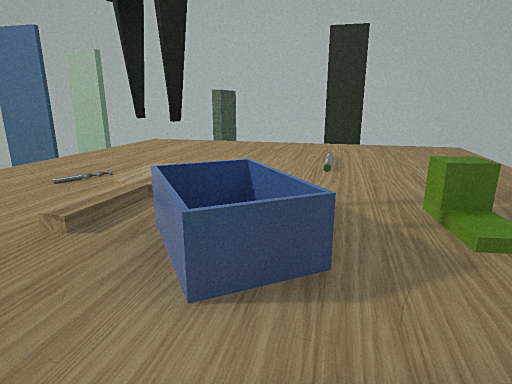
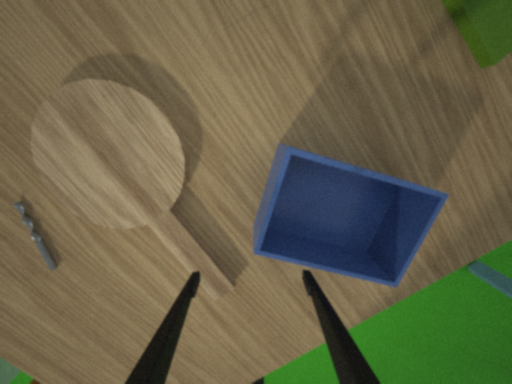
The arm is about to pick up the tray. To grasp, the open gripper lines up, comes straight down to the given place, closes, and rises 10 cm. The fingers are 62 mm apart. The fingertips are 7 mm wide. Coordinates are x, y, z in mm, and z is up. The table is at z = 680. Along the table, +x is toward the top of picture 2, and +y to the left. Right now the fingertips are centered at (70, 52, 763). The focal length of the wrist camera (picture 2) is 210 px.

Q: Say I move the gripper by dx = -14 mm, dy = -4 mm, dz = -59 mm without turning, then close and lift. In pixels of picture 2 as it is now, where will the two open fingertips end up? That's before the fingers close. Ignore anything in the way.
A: (220, 245) and (289, 244)

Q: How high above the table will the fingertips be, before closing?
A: 24 mm

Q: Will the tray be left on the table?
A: Yes
